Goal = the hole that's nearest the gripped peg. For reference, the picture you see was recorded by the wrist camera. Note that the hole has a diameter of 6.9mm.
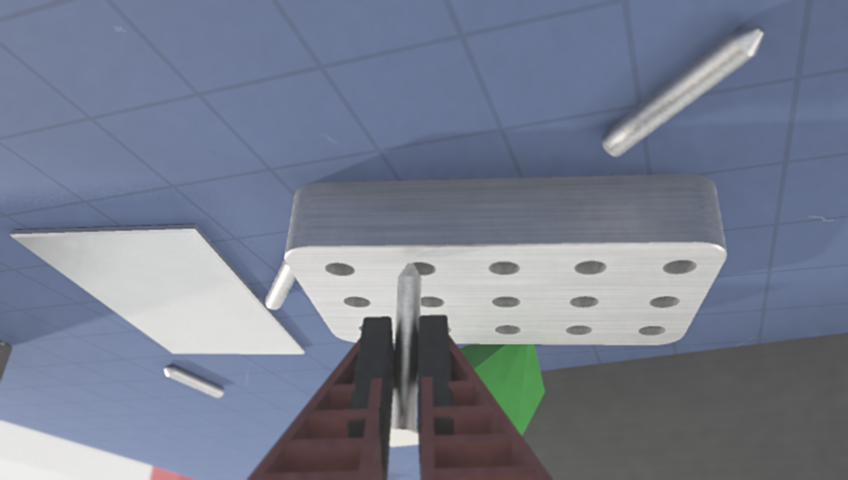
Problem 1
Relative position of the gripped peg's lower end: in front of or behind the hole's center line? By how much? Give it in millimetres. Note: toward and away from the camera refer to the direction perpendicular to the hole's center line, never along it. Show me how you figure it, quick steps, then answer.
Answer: Tip at (410, 263), hole at (420, 268)
Gap along the axis ≈ 1.3 mm
Pushed straight in, it lands at (410, 258)
Its miss has a component of 10.2 px toward the viewer
Scale that way ≈ 2.03 px/mm
Offset = 10.2 / 2.03 = 5.0 mm
=> 5.0 mm in front
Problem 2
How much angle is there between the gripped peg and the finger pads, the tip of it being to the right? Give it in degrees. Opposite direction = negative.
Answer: 4
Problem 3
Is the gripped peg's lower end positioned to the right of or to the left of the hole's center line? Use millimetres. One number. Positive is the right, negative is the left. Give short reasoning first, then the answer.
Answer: Tip at (410, 263), hole at (420, 268)
Gap along the axis ≈ 1.3 mm
Pushed straight in, it lands at (410, 258)
Its miss has a component of 10.7 px to the left
Scale that way ≈ 4.57 px/mm
Offset = 10.7 / 4.57 = 2.3 mm
=> -2.3
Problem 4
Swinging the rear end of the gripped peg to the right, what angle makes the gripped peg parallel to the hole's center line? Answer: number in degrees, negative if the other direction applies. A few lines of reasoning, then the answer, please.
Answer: Tip at (410, 263)
30 mm back along its center line: (404, 406)
If it were straight, that would be at (400, 401)
The difference has a component of 3.7 px to the right
At about 4.99 px/mm, that's 3.7 / 4.99 = 0.7 mm
Its rear end leans asin(0.7 / 30) = 1° that way, so its tip points to the left
=> -1
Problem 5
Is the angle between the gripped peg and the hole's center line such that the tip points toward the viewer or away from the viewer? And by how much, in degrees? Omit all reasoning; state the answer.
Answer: 17° toward
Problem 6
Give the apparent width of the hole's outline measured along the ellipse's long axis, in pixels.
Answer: 31
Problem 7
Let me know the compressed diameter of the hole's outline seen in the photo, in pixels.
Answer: 13
